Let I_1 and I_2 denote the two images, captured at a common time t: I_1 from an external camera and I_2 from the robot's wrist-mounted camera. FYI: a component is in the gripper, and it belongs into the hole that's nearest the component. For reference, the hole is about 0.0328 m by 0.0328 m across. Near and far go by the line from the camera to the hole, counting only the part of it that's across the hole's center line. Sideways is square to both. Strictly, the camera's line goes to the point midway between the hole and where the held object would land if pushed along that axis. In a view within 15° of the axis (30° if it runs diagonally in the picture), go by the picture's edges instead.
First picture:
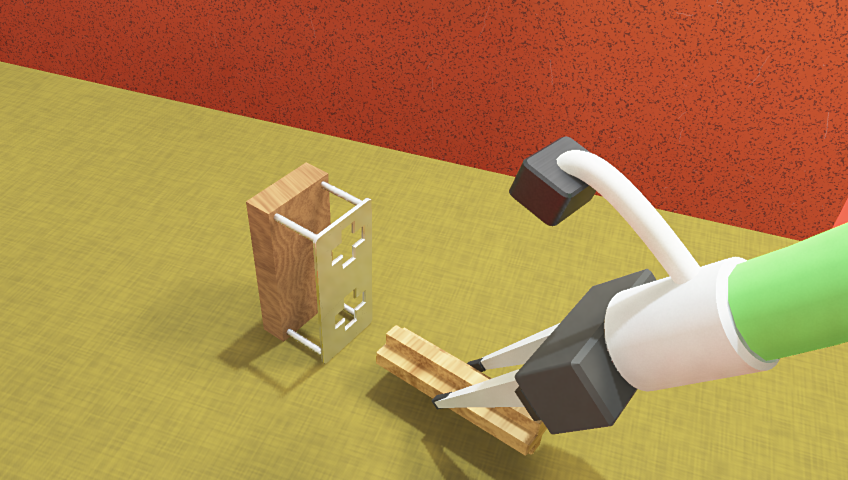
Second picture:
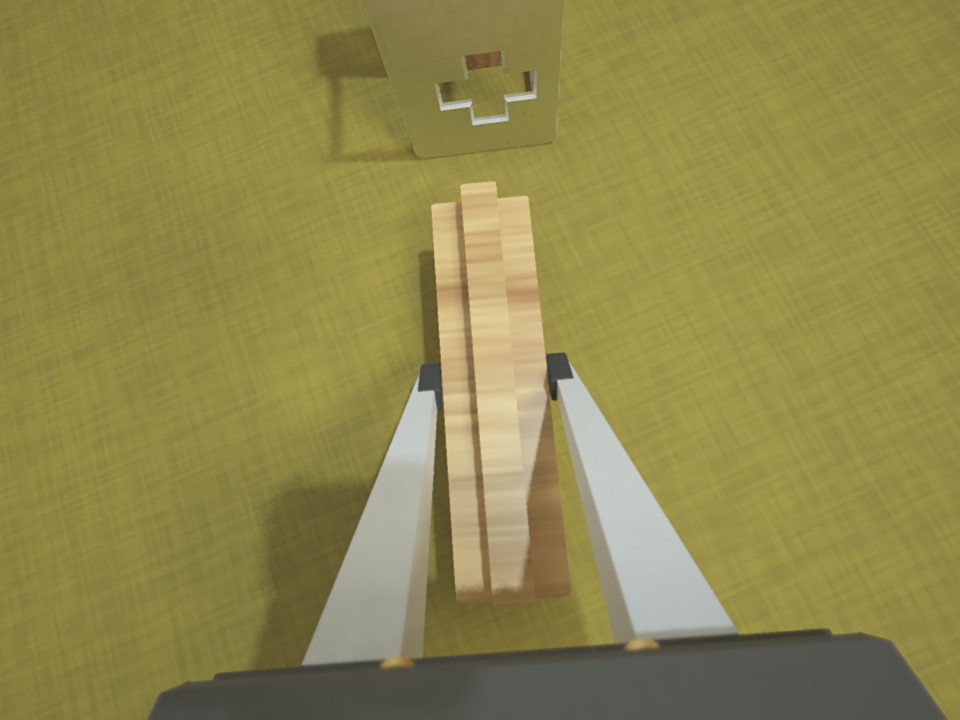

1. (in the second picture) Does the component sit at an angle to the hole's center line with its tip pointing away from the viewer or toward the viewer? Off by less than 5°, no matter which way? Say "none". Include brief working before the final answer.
If it were straight, the component would be seen about 61° from end-on
It's seen about 61° from end-on
Its tail end leans 61 - 61 = 0°
So: none

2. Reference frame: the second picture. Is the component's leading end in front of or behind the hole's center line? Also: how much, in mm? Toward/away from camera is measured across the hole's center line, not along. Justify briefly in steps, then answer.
The second picture: tip at (480, 206), hole at (486, 91)
The first picture: tip at (389, 344), hole at (350, 309)
Let g be the gap along the axis, d the offset away from the second picture's camera, and s the offset to the right in the second picture
s ≈ -5.9 mm
In the second picture it looks 35.0 mm out along the axis: 0.78 g + 0.63 d + 0.01 s = 35.0
In the first picture it looks 7.7 mm across the axis (down is positive): 0.61 d - 0.79 s = 7.7
Solving: g = 40.9 mm, d = 5.0 mm
So: behind, 5.0 mm

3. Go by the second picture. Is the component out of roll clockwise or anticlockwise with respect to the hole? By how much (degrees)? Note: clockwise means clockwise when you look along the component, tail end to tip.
clockwise, 3°

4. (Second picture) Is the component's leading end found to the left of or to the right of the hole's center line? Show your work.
Tip at (480, 206), hole at (486, 91)
Gap along the axis ≈ 41.3 mm
Pushed straight in, it lands at (471, 102)
Its miss has a component of 16.7 px to the left
Scale that way ≈ 2.83 px/mm
Offset = 16.7 / 2.83 = 5.9 mm
So: left

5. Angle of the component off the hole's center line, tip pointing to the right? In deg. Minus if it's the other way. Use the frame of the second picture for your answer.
0
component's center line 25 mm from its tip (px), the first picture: (417, 361)
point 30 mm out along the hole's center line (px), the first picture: (382, 328)
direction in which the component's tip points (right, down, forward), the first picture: [-0.80, -0.41, 0.43]
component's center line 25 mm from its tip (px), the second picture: (485, 274)
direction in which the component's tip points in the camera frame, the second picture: [-0.08, -0.97, 0.24]
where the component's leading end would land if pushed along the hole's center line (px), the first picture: (345, 318)

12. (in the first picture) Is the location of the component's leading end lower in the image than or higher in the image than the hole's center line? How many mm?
lower, 7.7 mm

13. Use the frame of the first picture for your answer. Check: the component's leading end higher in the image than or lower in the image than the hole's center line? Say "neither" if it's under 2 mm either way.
lower
